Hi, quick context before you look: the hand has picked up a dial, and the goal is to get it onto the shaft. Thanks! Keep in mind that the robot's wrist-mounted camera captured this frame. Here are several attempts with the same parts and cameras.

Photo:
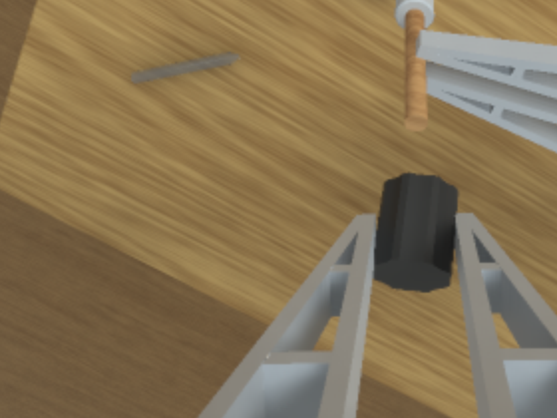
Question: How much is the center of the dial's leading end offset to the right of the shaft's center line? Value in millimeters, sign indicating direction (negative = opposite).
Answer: +1
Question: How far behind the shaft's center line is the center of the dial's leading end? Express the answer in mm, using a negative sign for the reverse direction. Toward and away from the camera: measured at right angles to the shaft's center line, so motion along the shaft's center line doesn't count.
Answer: +2
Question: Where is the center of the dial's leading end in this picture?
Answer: [420, 191]
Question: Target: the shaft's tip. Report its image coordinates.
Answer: [416, 123]
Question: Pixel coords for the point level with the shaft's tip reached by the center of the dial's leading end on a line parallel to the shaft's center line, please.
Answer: [419, 128]

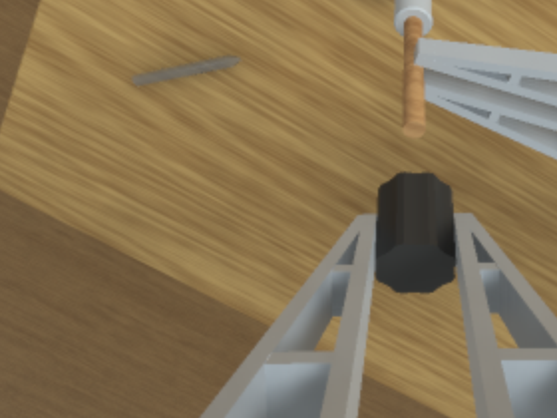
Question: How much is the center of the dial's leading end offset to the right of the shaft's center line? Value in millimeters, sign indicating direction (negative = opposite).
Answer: 0
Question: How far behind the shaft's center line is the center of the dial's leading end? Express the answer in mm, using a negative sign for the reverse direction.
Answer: 0
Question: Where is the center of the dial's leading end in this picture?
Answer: [414, 196]
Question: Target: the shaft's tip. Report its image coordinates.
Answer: [414, 129]
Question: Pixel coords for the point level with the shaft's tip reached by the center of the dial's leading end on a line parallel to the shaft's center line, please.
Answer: [414, 129]

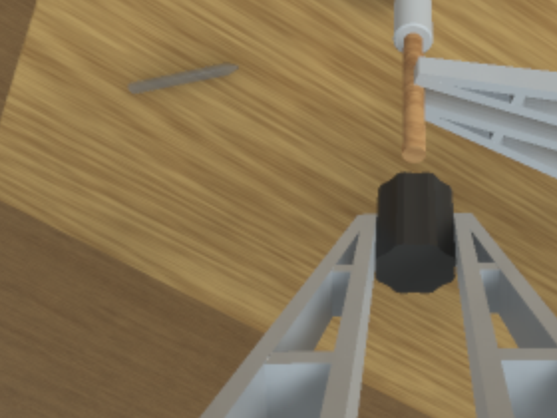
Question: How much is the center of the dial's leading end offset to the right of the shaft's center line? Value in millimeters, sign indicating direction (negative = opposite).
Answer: 0
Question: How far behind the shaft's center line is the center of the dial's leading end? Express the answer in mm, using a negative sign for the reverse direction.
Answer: 0
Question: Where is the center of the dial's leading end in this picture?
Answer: [414, 196]
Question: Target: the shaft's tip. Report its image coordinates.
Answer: [414, 154]
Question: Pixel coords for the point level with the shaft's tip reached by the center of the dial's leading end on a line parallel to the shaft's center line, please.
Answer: [414, 154]

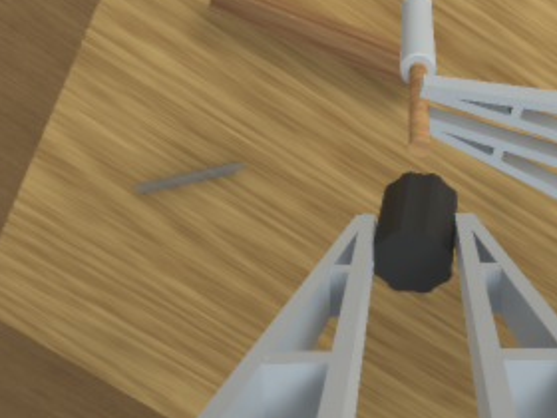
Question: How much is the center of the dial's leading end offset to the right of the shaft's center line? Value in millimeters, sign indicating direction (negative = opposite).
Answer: 0
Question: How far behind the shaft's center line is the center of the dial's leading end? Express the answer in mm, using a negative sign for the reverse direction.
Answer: 0
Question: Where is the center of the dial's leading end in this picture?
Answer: [420, 200]
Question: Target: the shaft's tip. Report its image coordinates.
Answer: [419, 148]
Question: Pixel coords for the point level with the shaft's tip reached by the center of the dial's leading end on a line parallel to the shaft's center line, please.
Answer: [419, 148]

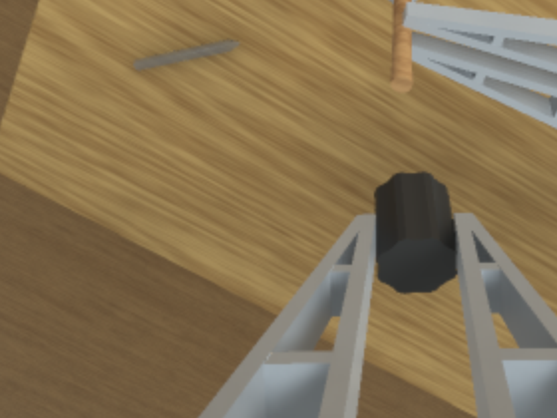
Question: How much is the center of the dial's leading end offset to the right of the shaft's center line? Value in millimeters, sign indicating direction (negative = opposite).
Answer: +2
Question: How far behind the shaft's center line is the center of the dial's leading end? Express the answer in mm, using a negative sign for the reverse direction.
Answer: +3
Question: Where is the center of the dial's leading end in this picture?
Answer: [411, 198]
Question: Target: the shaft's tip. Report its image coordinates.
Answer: [401, 84]
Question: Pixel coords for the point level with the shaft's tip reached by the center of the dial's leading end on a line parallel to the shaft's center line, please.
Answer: [410, 93]

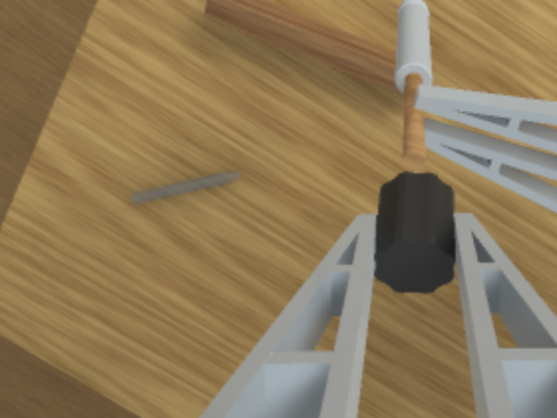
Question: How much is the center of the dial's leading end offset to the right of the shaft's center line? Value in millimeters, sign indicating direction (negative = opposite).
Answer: 0
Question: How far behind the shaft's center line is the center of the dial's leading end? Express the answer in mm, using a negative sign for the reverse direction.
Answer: -1
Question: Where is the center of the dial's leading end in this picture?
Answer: [416, 197]
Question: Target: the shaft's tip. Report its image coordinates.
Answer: [414, 161]
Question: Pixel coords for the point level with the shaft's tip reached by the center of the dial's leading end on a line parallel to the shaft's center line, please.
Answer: [416, 157]

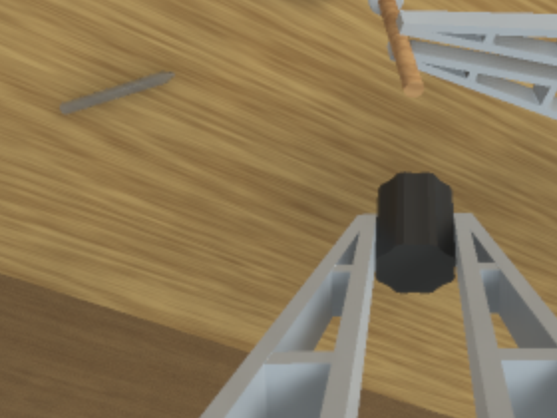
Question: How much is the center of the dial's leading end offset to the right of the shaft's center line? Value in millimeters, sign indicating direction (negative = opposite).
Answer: -7
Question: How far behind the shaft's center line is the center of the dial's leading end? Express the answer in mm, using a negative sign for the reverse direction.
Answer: -5
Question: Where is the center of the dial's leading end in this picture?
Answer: [414, 196]
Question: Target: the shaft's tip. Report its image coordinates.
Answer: [414, 89]
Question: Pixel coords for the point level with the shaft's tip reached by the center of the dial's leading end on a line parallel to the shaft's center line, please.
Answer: [385, 83]

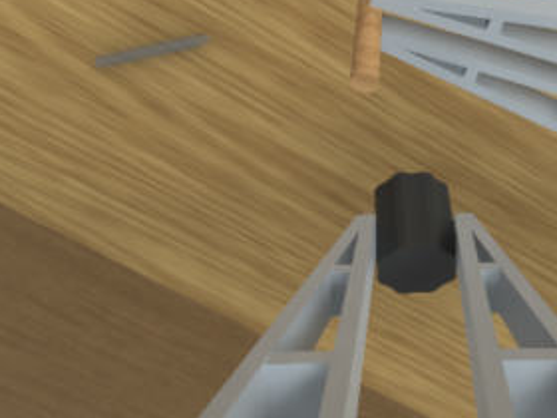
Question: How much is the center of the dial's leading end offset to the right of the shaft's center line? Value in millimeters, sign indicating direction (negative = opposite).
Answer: +11
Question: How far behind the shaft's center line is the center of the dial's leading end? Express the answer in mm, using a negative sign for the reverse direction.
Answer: +32
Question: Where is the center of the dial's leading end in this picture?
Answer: [411, 195]
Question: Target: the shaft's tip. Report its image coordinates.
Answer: [364, 82]
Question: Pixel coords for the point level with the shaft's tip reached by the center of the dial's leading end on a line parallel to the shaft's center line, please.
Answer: [411, 193]
